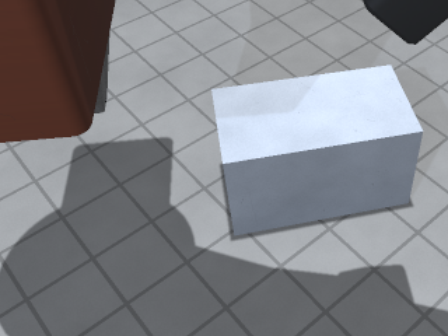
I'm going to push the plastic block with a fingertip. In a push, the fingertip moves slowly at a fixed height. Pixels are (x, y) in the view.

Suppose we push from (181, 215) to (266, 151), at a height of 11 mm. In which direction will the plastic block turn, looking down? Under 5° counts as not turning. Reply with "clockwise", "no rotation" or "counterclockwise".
clockwise
